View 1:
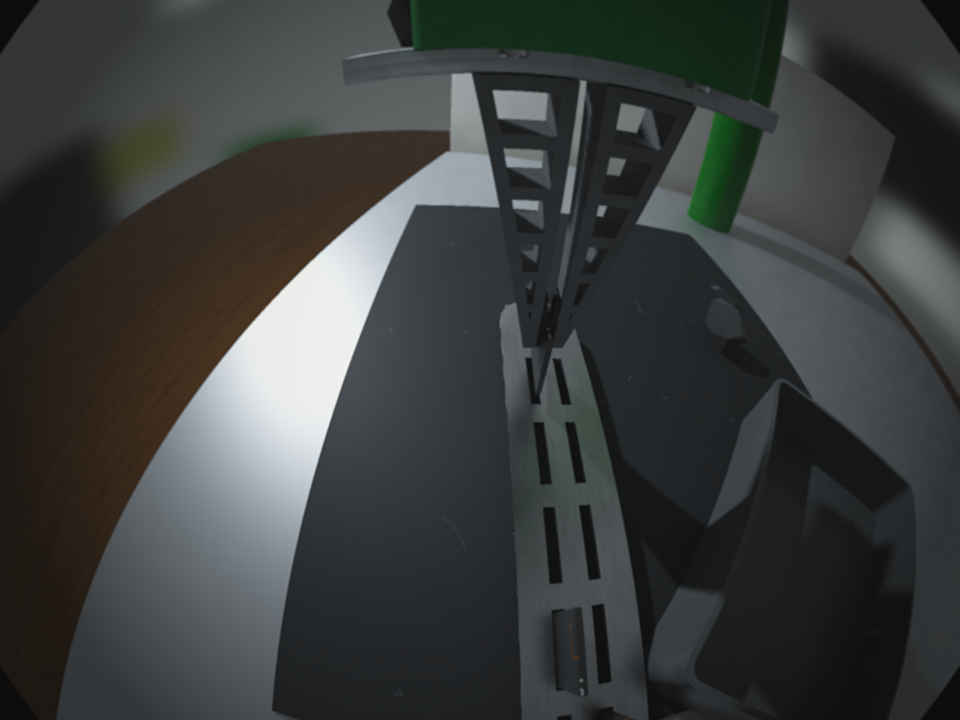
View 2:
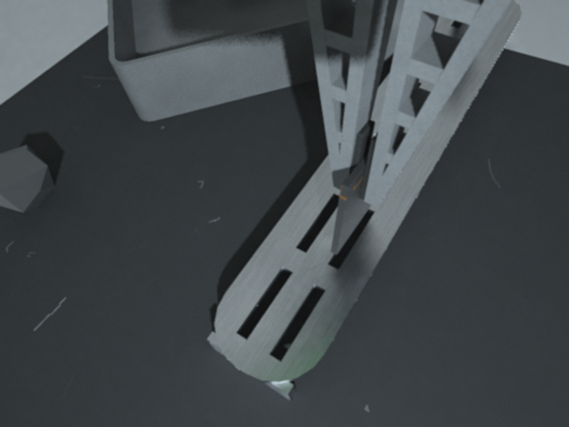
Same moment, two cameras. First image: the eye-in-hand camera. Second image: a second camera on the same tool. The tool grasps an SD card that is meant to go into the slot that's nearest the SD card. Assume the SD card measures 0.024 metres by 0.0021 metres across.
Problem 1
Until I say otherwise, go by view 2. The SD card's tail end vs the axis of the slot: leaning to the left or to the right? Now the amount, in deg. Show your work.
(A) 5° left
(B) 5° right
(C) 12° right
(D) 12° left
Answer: Leading end at [351, 227]
30 mm back along its center line: [365, 163]
If it were straight, that would be at [354, 169]
The difference has a component of 10.6 px to the right
At about 3.74 px/mm, that's 10.6 / 3.74 = 2.8 mm
Its tail end leans asin(2.8 / 30) = 5° that way, so its leading end points to the left
Final answer: B
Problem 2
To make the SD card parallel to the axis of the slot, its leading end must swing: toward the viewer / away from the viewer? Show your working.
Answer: Leading end at [351, 227]
30 mm back along its center line: [365, 163]
If it were straight, that would be at [354, 169]
The difference has a component of 7.0 px away from the viewer
At about 2.86 px/mm, that's 7.0 / 2.86 = 2.4 mm
Its tail end leans asin(2.4 / 30) = 5° that way, so its leading end points toward the viewer
Final answer: Away
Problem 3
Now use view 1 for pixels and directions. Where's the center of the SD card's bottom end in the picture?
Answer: [535, 368]
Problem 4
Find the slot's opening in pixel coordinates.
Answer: [532, 379]
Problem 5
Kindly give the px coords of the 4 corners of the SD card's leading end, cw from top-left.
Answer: [530, 346], [535, 346], [540, 394], [535, 394]
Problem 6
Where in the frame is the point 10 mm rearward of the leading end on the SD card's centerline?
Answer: [538, 353]
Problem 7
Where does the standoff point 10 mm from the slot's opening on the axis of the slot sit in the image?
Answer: [536, 363]
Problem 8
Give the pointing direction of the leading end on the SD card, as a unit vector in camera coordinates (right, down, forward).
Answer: [0.00, 0.61, 0.79]
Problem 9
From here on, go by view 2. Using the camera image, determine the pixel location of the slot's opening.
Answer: [352, 237]
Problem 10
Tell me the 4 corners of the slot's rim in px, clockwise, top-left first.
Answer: [364, 206], [375, 211], [338, 269], [327, 264]
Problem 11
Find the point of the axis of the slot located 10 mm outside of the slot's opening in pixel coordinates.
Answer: [352, 221]
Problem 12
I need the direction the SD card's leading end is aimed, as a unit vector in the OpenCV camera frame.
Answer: [0.00, 0.61, 0.79]
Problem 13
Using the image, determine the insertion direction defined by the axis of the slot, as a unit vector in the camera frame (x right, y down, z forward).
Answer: [0.10, 0.55, 0.83]
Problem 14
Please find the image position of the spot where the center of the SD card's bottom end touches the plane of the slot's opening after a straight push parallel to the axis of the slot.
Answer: [351, 237]
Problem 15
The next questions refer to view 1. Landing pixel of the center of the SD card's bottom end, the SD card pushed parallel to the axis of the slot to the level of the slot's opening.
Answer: [533, 379]
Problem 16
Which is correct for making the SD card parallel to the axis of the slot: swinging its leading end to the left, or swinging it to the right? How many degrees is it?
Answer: Left, 1°
